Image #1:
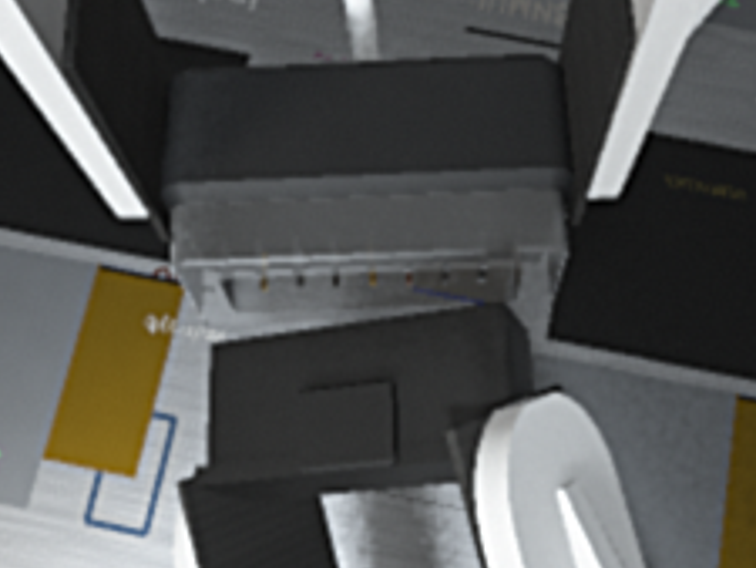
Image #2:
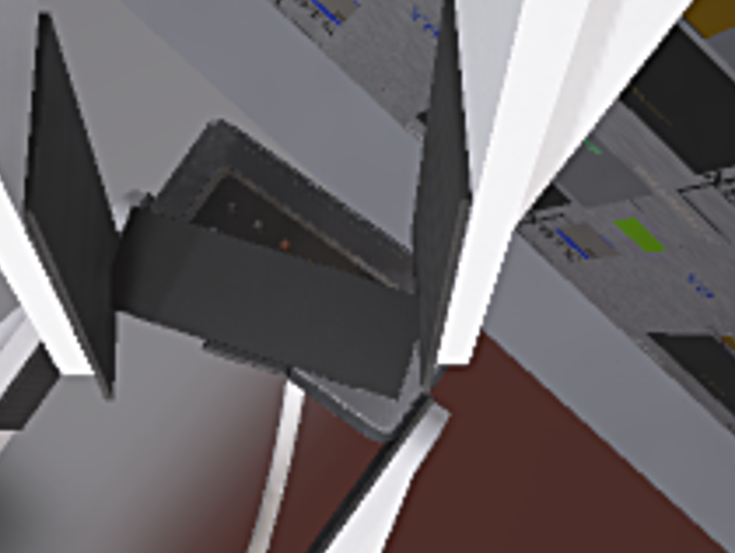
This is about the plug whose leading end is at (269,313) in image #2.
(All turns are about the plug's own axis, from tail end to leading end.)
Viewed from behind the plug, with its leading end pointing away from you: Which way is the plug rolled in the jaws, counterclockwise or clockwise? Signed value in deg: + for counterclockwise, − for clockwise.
-19
